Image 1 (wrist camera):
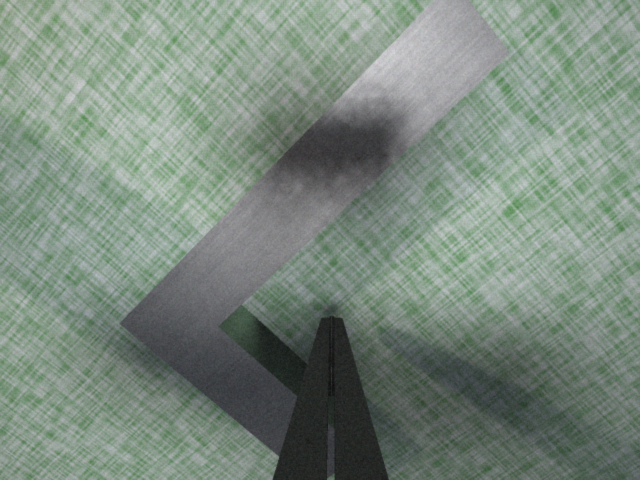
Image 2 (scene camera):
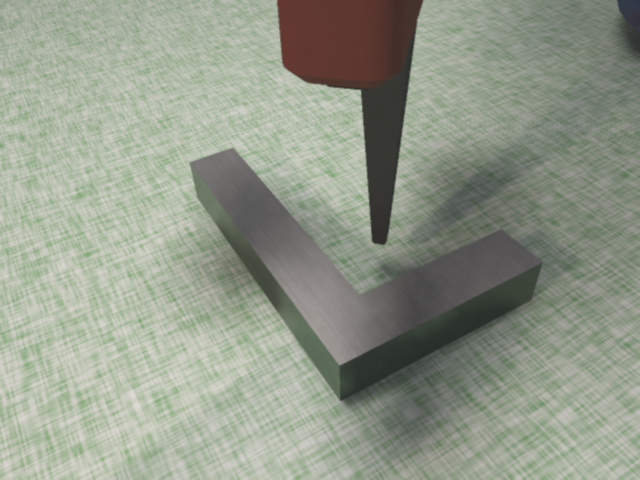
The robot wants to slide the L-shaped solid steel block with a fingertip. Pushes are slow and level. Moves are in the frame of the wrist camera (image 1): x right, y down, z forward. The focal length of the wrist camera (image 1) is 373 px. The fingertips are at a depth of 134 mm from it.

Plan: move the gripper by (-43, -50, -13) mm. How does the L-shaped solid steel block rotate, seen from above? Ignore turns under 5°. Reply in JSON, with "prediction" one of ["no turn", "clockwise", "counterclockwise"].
{"prediction": "no turn"}
